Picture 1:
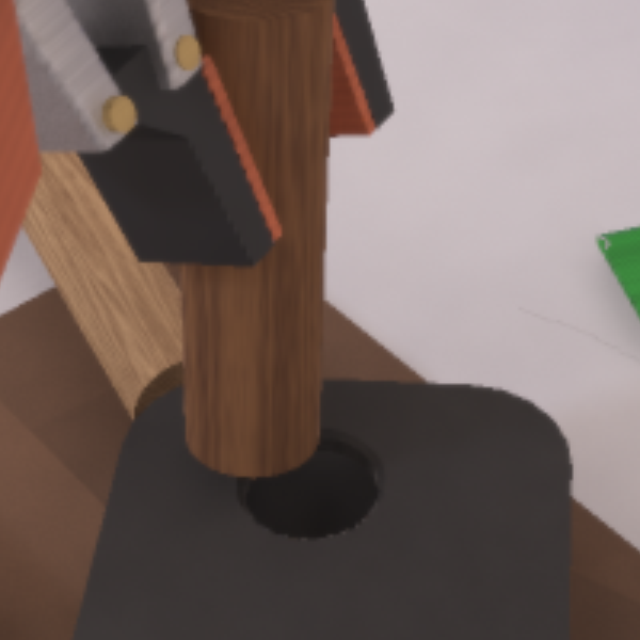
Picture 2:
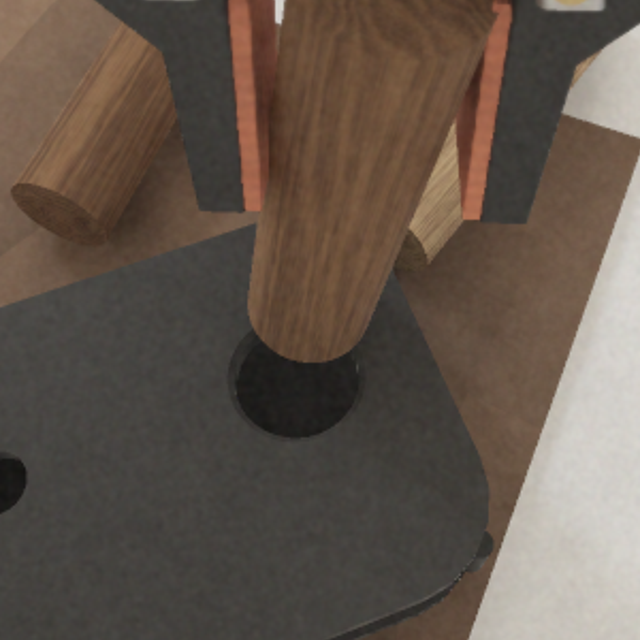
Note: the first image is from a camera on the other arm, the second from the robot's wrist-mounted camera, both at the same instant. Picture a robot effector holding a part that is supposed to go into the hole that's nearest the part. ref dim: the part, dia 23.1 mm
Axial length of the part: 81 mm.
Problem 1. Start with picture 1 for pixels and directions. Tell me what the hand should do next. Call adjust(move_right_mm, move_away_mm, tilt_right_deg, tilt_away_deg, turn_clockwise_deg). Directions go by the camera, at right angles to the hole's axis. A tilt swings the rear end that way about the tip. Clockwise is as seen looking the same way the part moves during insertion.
adjust(9.1, -8.6, -5, -7, 0)
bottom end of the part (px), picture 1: (252, 434)
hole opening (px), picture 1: (310, 482)
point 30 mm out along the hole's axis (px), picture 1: (299, 356)
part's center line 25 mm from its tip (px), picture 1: (252, 314)
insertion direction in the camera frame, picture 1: [0.03, 0.65, 0.76]
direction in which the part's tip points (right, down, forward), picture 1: [-0.05, 0.75, 0.66]
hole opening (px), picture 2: (296, 375)
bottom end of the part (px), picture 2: (309, 305)
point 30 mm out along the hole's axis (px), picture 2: (285, 303)
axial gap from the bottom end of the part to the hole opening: 4 mm
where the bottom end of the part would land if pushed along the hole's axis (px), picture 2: (310, 315)
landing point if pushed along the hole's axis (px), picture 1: (254, 451)
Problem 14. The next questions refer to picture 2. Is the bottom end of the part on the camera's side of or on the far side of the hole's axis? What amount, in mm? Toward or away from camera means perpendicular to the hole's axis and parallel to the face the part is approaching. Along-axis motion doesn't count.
12 mm to the far side
